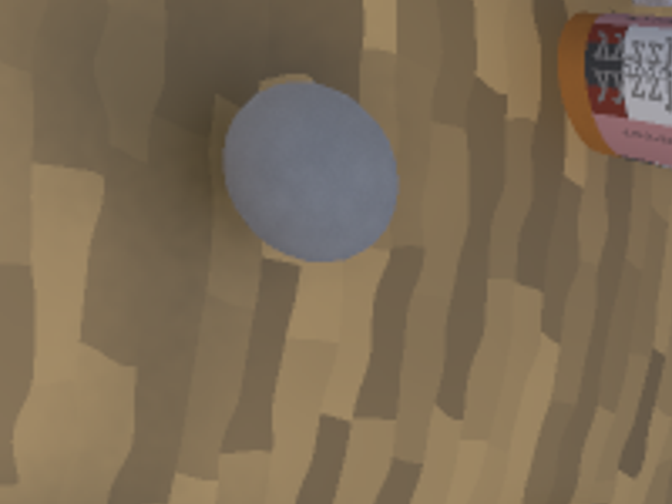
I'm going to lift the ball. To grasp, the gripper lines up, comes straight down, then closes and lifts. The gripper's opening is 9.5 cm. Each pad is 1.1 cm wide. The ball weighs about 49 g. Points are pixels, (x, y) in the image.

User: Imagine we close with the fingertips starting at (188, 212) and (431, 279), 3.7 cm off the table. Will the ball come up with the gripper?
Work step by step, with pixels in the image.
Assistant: Way in: clear.
The fingers overlap it by 1.2 cm from their tips.
They meet a corner or a slope.
That's too steep for friction to hold.
Answer: No
